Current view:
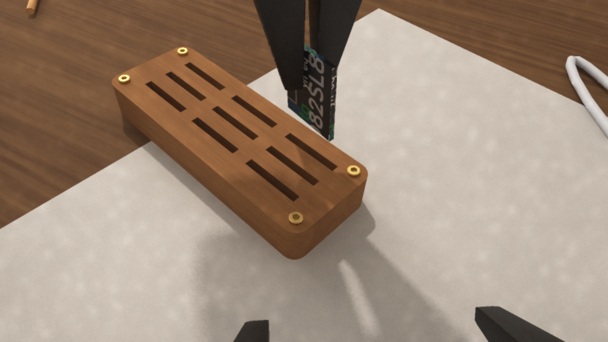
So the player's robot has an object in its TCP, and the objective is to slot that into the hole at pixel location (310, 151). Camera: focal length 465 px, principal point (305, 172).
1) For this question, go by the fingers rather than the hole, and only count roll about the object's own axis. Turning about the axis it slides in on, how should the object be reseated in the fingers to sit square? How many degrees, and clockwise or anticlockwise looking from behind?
23.0 degrees clockwise
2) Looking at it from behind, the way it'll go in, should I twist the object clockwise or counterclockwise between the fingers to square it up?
clockwise
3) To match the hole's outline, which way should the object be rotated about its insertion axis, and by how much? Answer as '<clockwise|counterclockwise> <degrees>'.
counterclockwise 7.1
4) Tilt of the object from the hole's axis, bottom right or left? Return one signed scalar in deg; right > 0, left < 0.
3.4
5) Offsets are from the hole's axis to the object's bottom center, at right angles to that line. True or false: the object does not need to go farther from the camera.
True
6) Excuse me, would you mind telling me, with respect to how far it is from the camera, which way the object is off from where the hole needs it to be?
Too far from the camera
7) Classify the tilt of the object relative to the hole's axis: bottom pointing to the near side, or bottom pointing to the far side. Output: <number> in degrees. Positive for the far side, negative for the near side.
1.7
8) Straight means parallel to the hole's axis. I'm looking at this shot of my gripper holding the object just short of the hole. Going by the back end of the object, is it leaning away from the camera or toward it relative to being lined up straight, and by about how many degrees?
Toward the camera, 1.7°
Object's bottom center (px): (310, 122)
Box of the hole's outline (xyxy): [284, 132, 338, 171]
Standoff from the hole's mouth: 11 mm
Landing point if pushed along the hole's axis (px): (308, 144)
